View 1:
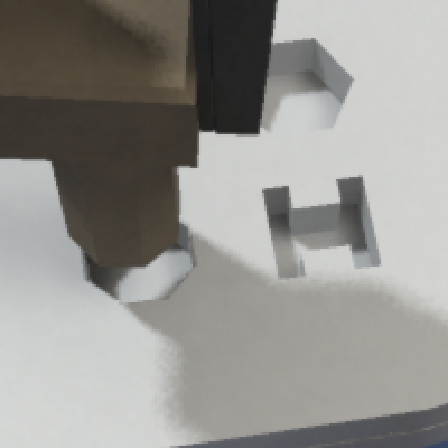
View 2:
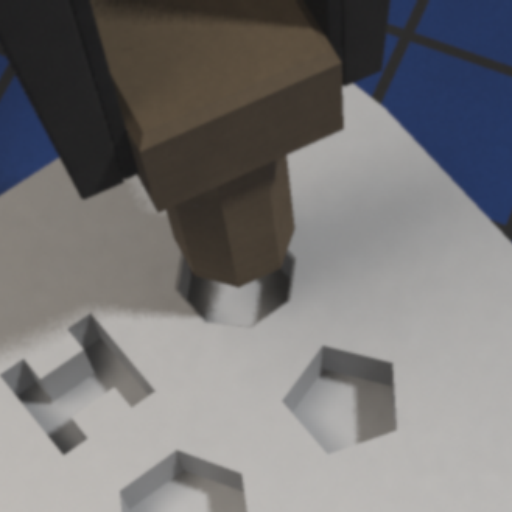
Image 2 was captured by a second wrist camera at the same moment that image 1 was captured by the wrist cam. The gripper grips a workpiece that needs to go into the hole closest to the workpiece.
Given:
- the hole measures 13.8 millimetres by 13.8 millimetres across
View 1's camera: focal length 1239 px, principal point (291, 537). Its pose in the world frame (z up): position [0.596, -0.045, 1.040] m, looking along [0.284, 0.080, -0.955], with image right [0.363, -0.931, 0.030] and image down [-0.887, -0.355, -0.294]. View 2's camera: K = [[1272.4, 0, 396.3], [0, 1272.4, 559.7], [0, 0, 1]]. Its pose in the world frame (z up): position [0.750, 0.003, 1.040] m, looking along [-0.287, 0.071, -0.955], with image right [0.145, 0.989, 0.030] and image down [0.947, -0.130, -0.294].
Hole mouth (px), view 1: (137, 251)
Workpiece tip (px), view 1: (124, 218)
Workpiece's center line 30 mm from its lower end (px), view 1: (100, 55)
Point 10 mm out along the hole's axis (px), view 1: (130, 209)
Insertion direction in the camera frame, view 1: [-0.03, 0.29, 0.96]
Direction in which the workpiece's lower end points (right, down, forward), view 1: [-0.05, 0.30, 0.95]
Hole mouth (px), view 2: (235, 273)
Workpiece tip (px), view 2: (234, 233)
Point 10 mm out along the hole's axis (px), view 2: (228, 230)
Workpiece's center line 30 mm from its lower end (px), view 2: (202, 69)
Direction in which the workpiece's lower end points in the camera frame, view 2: [-0.02, 0.28, 0.96]
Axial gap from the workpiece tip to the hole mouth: 8 mm
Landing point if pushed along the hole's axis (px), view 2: (240, 269)
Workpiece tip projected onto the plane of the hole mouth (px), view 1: (131, 253)
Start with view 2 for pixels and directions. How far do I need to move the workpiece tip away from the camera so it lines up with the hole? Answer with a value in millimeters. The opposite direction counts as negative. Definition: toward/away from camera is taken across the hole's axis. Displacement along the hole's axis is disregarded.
-1
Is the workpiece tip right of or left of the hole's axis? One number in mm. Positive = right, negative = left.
1
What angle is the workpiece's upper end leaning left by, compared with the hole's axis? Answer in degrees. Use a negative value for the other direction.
0.8
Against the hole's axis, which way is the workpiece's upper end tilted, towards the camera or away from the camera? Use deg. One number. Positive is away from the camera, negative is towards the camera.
-0.5
